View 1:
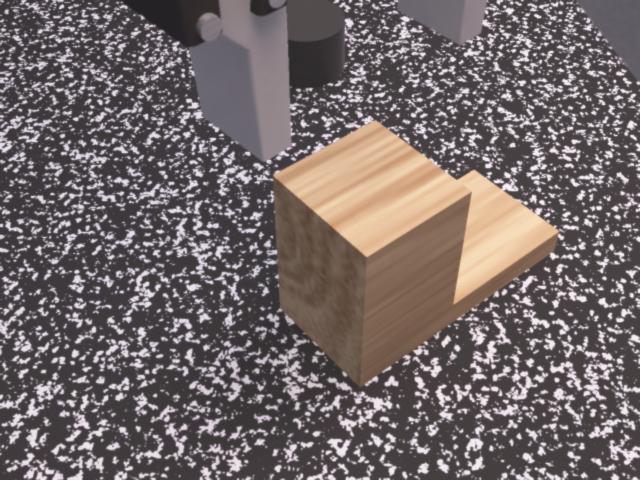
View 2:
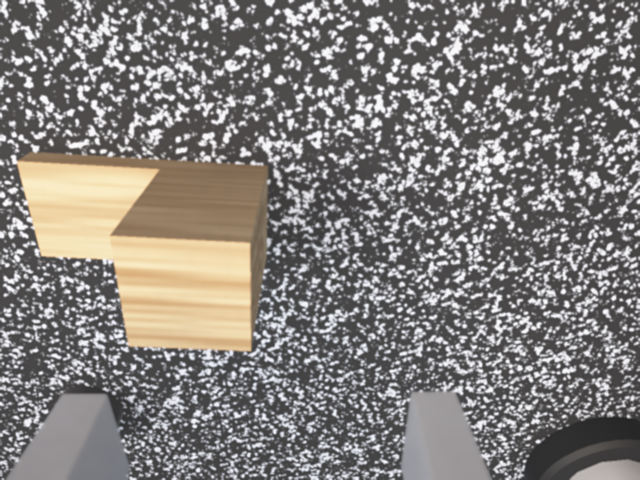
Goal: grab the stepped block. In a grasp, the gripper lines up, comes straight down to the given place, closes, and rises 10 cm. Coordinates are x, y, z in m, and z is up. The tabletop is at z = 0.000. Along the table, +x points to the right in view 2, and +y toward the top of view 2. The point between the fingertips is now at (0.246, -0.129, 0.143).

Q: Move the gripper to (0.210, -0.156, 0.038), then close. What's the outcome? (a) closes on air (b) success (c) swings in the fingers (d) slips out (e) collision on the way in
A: b

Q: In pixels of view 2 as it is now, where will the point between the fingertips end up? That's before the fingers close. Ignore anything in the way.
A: (202, 259)

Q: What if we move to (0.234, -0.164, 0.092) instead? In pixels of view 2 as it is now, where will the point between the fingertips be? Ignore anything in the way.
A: (246, 373)

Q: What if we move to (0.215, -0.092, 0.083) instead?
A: (155, 142)
